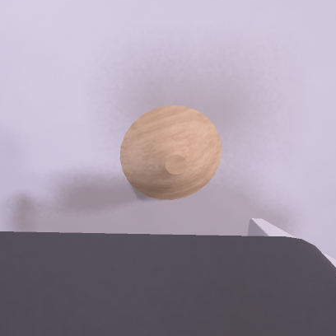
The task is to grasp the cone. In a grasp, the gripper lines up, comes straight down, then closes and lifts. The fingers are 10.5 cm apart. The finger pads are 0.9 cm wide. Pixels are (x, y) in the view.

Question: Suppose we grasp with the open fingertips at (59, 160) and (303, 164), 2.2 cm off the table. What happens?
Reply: The fingers miss it, and close on air.
